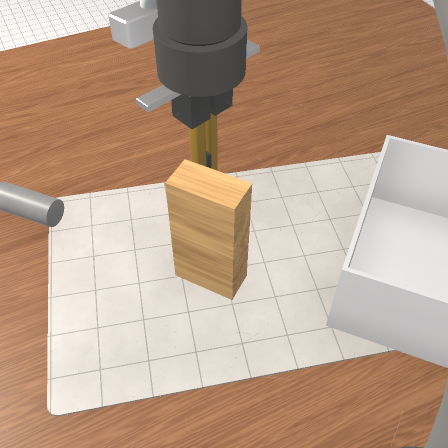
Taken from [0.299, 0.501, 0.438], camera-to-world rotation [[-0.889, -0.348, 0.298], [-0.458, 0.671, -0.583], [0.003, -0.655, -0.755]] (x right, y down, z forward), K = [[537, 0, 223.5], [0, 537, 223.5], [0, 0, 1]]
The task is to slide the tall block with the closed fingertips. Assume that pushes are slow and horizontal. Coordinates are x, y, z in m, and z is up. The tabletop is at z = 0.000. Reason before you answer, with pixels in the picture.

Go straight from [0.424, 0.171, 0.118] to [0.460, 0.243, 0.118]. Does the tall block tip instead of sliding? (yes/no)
Center of mass: [209, 233]
Path: [269, 161] to [192, 200]
The push is 0.118 m up, and the edge of the base is 0.019 m past the center of mass.
Tipping takes table friction over about 0.2, and most tables have more.
Answer: yes
